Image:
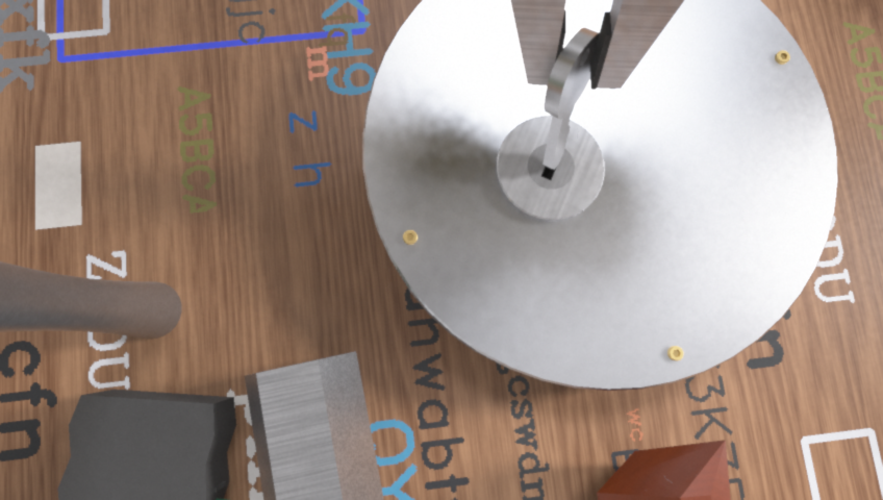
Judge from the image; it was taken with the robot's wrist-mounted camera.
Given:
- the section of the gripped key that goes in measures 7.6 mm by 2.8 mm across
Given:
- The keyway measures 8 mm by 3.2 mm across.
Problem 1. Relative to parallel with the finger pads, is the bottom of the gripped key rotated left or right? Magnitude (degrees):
0 deg

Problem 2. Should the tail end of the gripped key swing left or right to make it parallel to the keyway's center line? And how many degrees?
Right, 3 deg

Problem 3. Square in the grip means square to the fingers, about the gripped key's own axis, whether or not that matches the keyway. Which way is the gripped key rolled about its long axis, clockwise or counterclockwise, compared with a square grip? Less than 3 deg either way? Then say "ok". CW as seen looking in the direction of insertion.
Clockwise

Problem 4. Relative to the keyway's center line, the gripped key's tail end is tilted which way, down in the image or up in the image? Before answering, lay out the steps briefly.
Bottom at (552, 164)
30 mm back along its center line: (571, 81)
If it were straight, that would be at (583, 121)
The difference has a component of 44.3 px up in the image
At about 4.11 px/mm, that's 44.3 / 4.11 = 10.8 mm
Its tail end leans asin(10.8 / 30) = 21° that way, so its bottom points down in the image
Answer: Up

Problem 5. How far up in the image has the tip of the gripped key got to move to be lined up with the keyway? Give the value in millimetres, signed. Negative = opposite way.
0.1

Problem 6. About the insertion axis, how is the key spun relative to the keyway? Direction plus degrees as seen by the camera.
CW 12°

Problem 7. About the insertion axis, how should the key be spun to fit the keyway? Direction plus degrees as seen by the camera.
CCW 12°
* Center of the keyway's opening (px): (551, 166)
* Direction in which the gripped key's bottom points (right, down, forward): [0.04, 0.49, 0.87]
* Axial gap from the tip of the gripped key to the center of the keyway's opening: 1.8 mm
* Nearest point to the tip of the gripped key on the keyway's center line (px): (552, 164)
